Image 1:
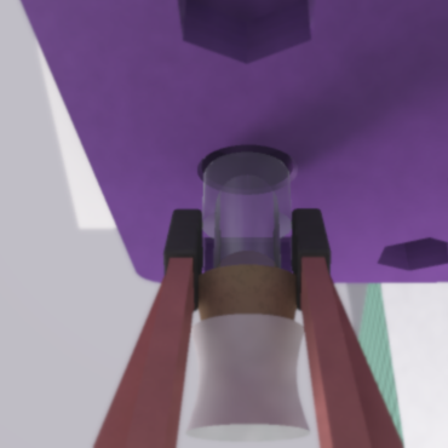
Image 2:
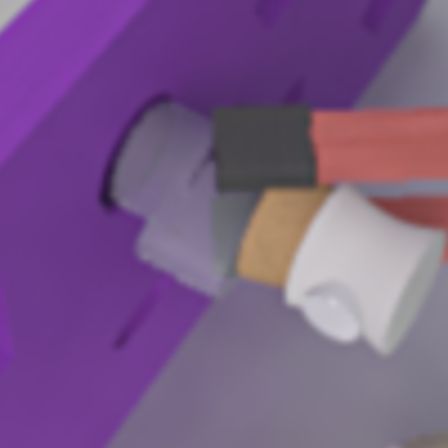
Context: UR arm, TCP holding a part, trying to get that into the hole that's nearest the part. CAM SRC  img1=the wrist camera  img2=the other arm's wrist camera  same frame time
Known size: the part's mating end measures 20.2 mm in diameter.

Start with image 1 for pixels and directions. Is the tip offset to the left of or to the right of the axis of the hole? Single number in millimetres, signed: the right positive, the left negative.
-0.2
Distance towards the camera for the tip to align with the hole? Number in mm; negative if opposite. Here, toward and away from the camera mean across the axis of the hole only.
-0.7
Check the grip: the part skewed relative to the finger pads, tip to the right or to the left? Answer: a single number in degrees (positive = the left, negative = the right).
0.0
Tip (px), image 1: (246, 173)
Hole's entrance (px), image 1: (247, 171)
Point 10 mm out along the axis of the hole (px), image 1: (247, 209)
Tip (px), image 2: (144, 152)
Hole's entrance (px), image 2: (137, 153)
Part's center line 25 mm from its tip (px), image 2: (264, 214)
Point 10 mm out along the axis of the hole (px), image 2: (185, 178)
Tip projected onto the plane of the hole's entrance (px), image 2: (140, 150)
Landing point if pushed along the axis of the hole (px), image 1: (246, 169)
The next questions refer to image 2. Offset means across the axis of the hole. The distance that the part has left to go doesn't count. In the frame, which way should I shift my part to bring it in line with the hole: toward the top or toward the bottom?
bottom
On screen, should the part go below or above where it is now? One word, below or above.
below
